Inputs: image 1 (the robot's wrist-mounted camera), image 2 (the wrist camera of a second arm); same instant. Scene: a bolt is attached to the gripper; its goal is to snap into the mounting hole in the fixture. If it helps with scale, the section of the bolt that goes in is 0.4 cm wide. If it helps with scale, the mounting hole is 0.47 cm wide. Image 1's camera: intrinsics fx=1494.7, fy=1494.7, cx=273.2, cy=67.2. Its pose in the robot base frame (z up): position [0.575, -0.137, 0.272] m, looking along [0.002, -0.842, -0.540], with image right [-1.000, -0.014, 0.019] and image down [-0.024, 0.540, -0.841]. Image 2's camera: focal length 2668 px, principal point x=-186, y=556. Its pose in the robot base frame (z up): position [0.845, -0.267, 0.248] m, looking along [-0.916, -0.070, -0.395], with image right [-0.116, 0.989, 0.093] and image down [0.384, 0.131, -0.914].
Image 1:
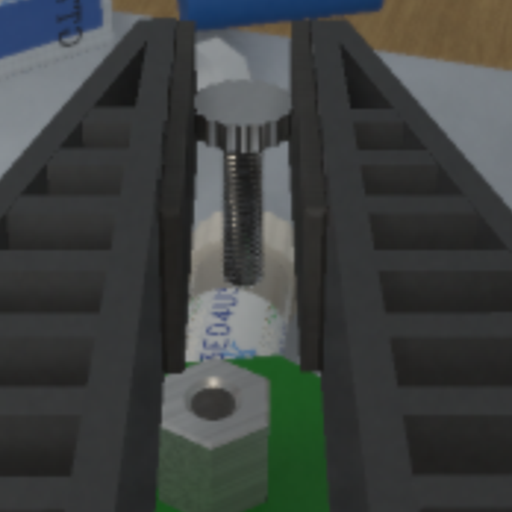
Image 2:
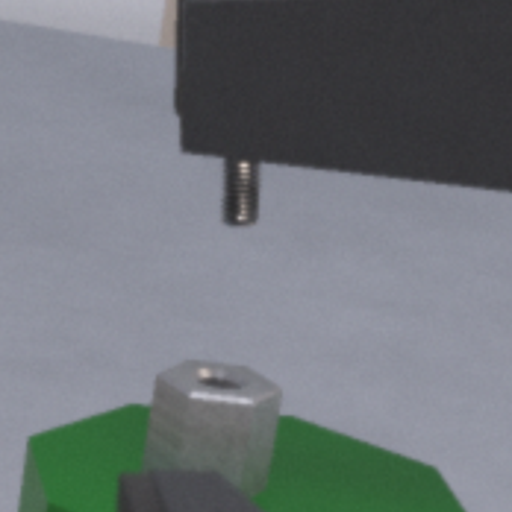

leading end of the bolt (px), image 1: x=242, y=277
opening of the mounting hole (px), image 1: x=213, y=398
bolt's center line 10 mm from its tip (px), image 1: x=243, y=188
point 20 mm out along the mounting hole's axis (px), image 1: x=212, y=247
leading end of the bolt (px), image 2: x=239, y=222
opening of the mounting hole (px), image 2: x=220, y=378
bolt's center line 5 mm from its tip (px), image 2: x=241, y=174
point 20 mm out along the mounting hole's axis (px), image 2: x=250, y=192
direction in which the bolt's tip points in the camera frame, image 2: [0.03, 0.92, 0.39]
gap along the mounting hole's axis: 16.0 mm
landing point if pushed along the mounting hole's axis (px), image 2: x=215, y=369
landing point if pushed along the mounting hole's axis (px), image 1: x=241, y=396

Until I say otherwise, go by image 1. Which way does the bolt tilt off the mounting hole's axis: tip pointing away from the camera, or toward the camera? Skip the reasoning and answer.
toward

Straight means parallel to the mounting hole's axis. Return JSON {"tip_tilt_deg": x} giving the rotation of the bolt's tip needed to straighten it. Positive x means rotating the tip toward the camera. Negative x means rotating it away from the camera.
{"tip_tilt_deg": -7}
